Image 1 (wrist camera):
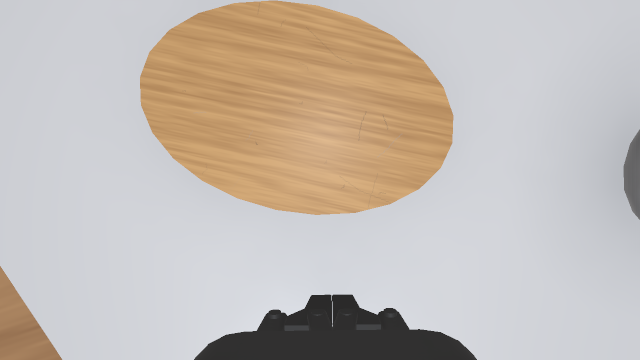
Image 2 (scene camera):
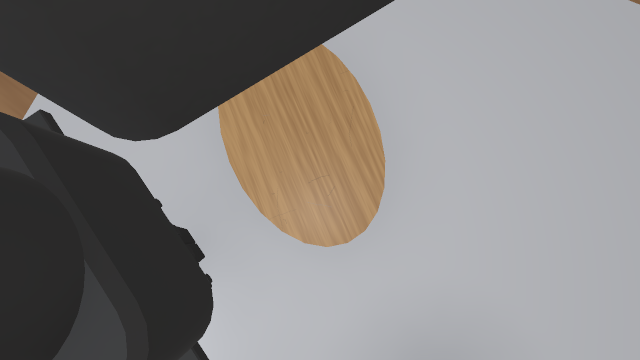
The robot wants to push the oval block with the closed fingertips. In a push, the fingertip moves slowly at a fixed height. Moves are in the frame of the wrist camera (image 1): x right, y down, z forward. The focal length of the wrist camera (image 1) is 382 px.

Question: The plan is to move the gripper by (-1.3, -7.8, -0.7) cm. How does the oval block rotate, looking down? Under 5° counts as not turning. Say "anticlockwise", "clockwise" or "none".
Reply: none
